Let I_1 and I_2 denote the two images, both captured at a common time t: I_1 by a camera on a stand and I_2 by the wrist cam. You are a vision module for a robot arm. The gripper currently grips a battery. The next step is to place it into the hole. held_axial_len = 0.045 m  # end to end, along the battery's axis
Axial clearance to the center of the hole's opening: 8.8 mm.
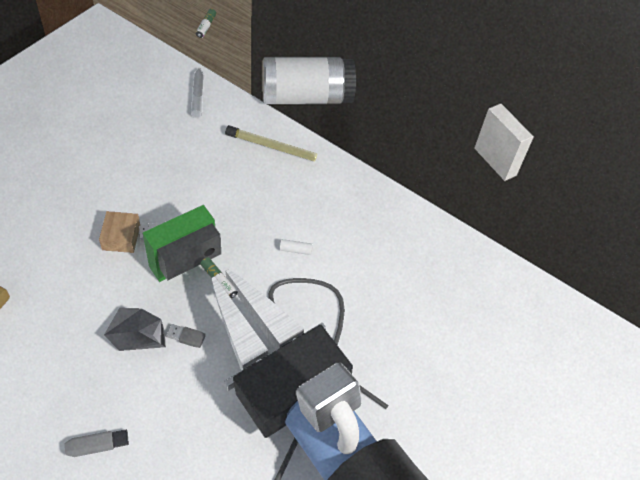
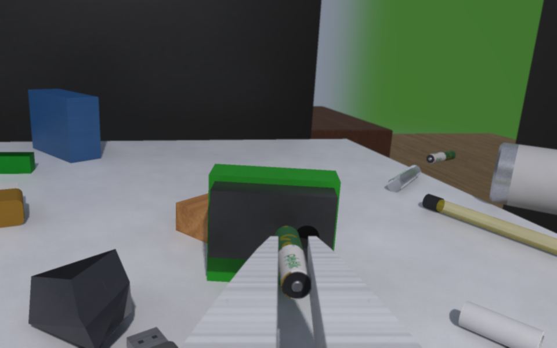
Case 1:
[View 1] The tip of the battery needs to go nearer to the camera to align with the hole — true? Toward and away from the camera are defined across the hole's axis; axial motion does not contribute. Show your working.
View 1: tip at (205, 261), hole at (209, 252)
View 2: tip at (286, 237), hole at (306, 237)
Let g be the gap along the axis, d the offset away from view 1's camera, and s the offset to the right in view 1
s ≈ -8.0 mm
In view 1 it looks 4.7 mm out along the axis: 0.86 g + 0.51 d = 4.7
In view 2 it looks -1.0 mm out along the axis: 0.4 g + 0.91 d - 0.09 s = -1.0
Solving: g = 8.9 mm, d = -5.8 mm
Answer: No
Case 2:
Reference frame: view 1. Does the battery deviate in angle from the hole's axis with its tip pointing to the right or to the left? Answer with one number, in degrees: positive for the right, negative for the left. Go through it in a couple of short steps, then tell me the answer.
Tip at (205, 261)
30 mm back along its center line: (224, 283)
If it were straight, that would be at (222, 286)
The difference has a component of 2.7 px to the right
At about 1.16 px/mm, that's 2.7 / 1.16 = 2.3 mm
Its rear end leans asin(2.3 / 30) = 4° that way, so its tip points to the left
Answer: -4
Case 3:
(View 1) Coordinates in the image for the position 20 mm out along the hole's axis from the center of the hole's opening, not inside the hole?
(220, 267)
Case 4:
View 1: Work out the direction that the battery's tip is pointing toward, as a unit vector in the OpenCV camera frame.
[-0.62, -0.64, 0.46]
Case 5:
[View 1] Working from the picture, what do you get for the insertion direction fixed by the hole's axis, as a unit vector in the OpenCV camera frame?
[-0.56, -0.70, 0.44]
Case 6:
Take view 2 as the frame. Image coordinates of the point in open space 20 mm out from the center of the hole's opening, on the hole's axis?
(309, 257)
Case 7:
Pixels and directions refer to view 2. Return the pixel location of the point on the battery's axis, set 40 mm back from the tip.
(295, 279)
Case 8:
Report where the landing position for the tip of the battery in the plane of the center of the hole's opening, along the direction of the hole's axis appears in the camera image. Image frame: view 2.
(286, 229)
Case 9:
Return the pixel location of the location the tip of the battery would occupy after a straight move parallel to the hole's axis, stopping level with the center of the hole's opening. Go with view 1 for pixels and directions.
(200, 254)
